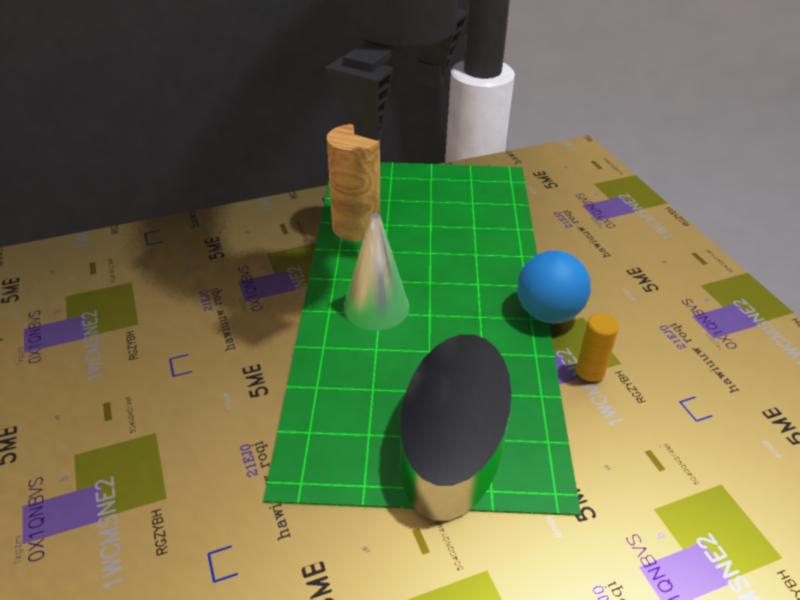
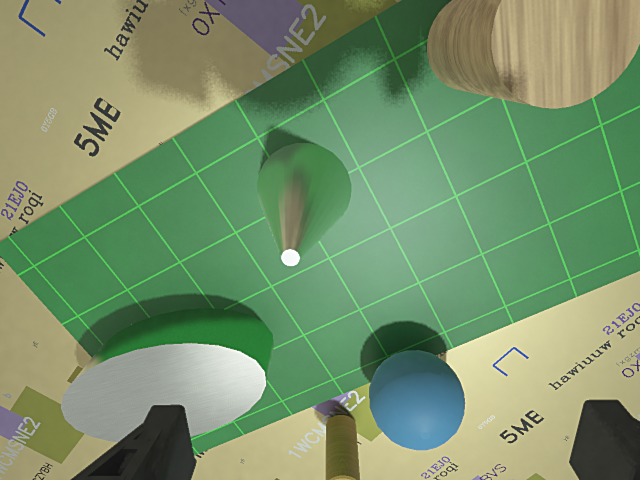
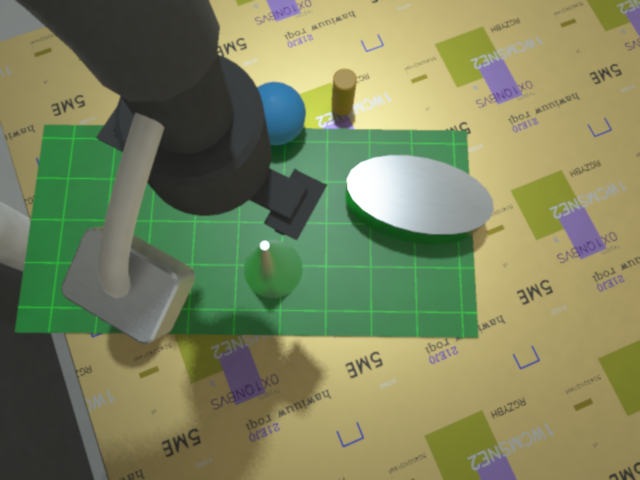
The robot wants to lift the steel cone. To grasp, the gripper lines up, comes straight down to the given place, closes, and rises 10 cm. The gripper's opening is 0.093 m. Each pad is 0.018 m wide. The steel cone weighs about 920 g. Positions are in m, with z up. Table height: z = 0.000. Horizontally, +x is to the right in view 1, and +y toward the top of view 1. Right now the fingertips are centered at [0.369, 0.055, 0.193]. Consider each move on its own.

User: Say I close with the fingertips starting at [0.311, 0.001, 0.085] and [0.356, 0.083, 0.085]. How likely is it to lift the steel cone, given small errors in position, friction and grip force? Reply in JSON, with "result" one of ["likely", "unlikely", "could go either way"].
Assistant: {"result": "unlikely"}

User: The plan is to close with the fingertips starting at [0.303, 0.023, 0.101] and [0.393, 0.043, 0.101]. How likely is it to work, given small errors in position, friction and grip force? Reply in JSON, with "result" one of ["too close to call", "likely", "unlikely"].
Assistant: {"result": "too close to call"}

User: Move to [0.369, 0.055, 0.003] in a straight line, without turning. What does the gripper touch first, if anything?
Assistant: The steel cone

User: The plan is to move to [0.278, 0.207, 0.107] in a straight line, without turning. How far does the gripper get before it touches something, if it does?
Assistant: All the way
